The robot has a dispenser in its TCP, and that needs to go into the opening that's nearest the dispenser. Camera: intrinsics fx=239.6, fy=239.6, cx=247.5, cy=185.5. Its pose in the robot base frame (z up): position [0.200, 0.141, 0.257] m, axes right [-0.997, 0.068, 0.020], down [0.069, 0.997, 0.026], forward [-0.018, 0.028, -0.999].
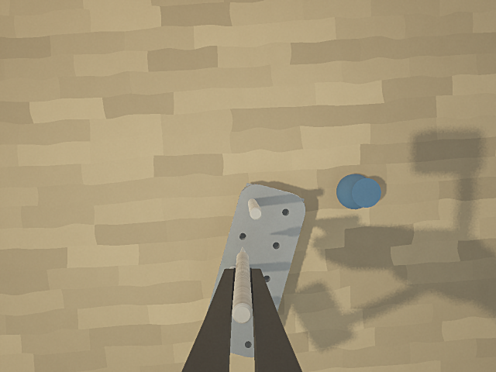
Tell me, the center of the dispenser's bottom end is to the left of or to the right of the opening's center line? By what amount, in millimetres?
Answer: 0.0 mm

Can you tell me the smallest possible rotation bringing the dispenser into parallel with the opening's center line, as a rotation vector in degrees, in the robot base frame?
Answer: [0, 0, 0]

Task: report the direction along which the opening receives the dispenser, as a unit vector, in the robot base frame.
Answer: [0.00, 0.00, -1.00]

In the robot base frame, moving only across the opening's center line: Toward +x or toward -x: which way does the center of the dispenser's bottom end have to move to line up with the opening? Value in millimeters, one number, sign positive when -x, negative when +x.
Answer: 0.0

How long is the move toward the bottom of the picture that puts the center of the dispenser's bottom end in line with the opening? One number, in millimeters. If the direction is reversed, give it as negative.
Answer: 0.0

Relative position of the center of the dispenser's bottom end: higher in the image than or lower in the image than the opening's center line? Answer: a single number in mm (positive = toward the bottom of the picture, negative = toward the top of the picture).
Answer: 0.0
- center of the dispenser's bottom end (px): (242, 247)
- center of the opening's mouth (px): (242, 236)
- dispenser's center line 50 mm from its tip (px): (242, 271)
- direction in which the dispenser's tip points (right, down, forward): [-0.02, -0.02, 1.00]
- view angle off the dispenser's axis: 16°

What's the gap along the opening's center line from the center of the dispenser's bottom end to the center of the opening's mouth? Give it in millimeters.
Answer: Can't tell exactly when looking along the axis: roughly 31 to 55 mm. A side view would settle it.
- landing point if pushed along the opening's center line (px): (242, 236)
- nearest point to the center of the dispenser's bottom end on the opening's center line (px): (242, 247)
